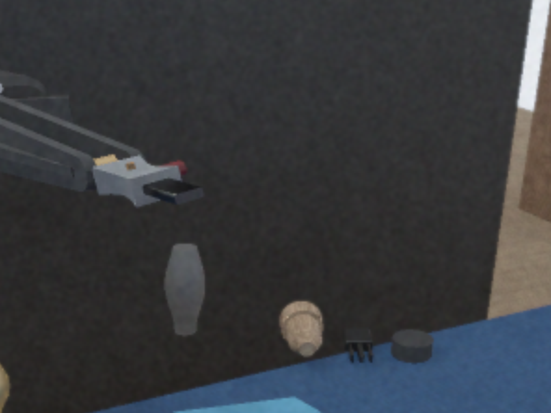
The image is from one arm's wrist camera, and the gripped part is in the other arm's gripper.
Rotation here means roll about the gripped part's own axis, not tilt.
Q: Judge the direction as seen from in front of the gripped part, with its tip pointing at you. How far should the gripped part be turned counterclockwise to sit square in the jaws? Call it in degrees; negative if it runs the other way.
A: -7.6
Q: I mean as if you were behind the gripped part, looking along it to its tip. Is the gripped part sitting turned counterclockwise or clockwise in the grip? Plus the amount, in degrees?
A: clockwise, 7.6°
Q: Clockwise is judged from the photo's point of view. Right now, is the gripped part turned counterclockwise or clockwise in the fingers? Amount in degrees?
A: counterclockwise, 7.6°
